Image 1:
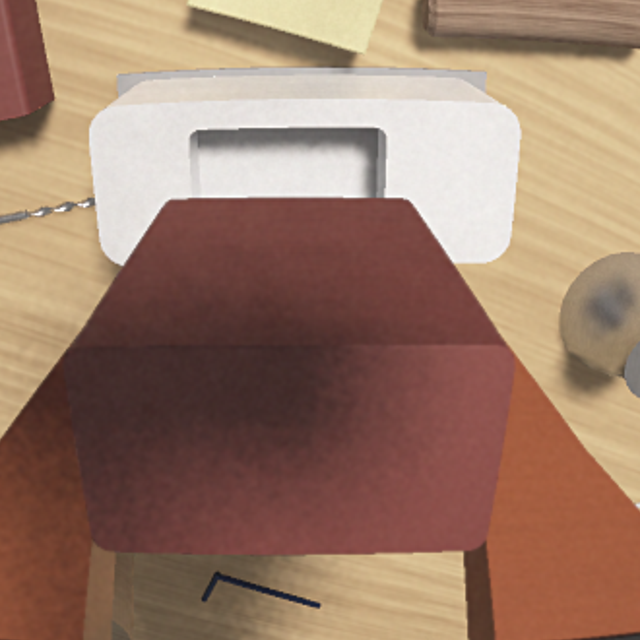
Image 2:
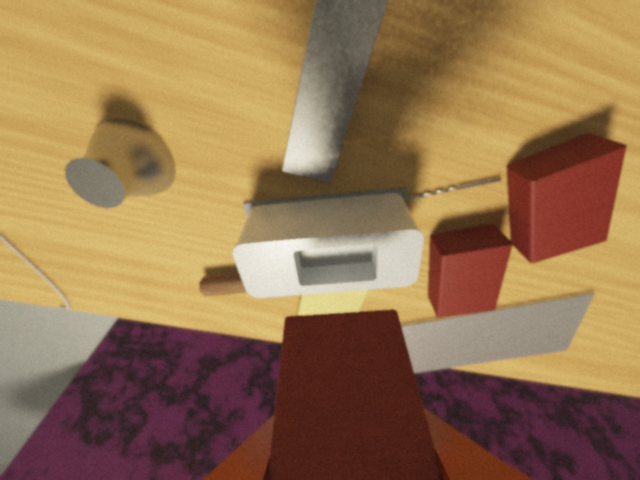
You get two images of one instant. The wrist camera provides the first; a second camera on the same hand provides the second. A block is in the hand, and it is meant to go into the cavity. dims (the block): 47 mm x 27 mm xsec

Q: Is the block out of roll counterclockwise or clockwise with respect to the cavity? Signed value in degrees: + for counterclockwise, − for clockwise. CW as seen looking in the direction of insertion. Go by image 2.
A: -1
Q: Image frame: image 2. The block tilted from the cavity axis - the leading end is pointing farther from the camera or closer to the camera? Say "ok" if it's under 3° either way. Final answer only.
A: Closer
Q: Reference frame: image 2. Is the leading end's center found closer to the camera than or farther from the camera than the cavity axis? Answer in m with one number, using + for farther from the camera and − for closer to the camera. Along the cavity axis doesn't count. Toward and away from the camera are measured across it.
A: -0.0031
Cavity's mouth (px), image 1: [288, 183]
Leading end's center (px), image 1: [288, 266]
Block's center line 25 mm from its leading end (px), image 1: [288, 314]
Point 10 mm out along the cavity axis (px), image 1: [288, 194]
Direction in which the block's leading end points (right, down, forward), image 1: [0.00, -0.44, 0.90]
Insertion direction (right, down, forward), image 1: [0.00, -0.50, 0.87]
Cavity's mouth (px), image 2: [336, 266]
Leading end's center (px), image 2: [341, 330]
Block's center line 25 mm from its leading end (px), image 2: [346, 389]
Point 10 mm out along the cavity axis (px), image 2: [337, 277]
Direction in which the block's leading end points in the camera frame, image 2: [-0.02, -0.66, 0.75]
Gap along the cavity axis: 0.0474 m
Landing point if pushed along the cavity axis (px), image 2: [336, 262]
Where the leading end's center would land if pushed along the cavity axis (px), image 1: [288, 195]
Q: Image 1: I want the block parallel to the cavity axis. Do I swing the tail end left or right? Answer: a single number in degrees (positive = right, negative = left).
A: 0
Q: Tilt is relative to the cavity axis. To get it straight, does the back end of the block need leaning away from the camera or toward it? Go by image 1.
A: Away from the camera
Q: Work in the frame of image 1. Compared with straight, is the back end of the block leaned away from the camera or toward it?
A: Toward the camera
